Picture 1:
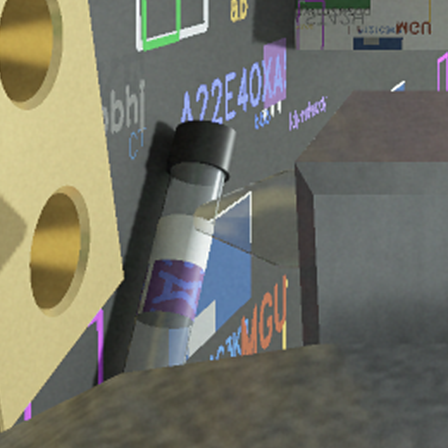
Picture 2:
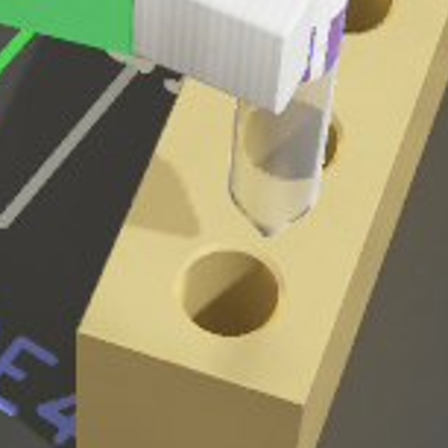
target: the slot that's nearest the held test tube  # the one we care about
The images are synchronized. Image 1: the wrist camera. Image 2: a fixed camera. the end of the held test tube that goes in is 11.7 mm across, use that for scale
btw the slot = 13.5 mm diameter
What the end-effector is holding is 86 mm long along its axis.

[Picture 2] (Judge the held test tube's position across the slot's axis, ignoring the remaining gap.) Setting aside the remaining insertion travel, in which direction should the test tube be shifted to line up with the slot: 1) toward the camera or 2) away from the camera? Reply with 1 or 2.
1
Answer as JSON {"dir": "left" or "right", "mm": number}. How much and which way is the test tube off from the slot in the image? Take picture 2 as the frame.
{"dir": "right", "mm": 4}
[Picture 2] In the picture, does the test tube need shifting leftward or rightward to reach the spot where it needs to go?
It needs shifting leftward.
